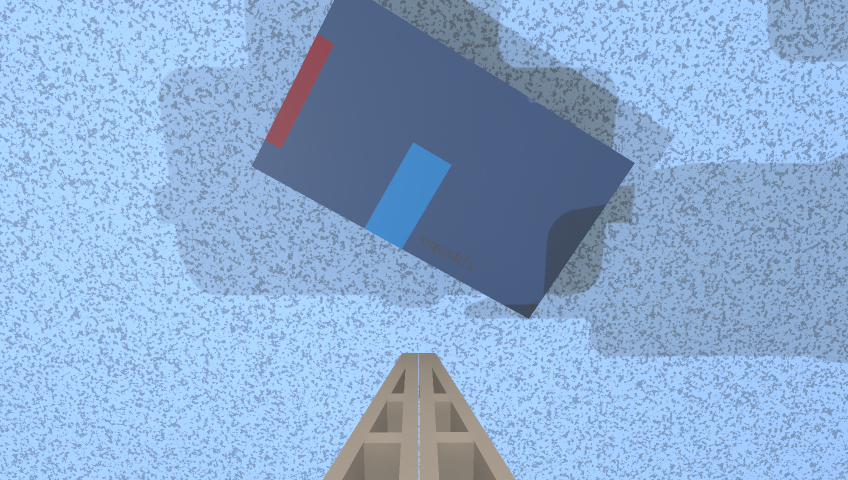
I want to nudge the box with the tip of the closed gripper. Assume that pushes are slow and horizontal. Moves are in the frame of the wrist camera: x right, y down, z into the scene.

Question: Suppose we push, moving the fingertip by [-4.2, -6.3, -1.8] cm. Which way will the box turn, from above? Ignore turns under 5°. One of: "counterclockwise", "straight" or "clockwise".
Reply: clockwise

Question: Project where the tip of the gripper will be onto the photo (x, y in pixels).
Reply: [249, 124]

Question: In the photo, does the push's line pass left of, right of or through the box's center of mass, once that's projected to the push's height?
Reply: Left of it

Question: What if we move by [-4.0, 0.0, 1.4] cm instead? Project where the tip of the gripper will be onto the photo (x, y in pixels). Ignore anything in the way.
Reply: [289, 350]

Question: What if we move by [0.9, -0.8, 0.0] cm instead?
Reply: [451, 330]

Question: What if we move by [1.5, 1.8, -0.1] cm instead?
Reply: [473, 423]
